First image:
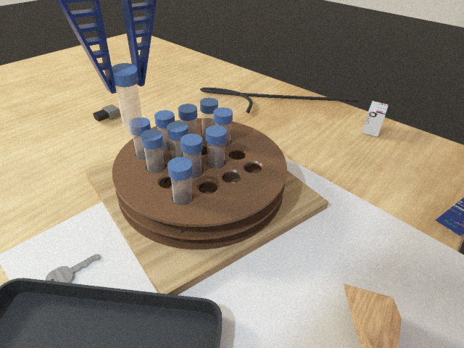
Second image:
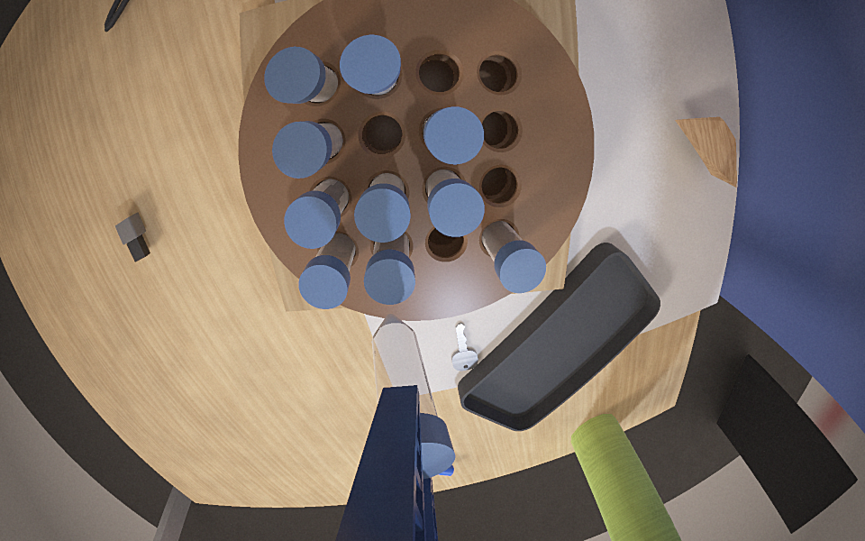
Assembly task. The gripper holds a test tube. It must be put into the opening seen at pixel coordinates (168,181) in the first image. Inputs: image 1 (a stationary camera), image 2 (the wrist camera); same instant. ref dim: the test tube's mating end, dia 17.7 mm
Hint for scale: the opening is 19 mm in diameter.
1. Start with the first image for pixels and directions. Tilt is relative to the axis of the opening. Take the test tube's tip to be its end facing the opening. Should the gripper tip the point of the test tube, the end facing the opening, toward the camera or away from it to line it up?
Toward the camera

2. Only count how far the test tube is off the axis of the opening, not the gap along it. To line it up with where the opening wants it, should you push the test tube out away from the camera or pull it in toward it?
Pull in

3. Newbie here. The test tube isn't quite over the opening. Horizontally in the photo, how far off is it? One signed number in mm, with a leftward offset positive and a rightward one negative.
+25.4 mm

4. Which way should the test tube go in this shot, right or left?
It should go right.
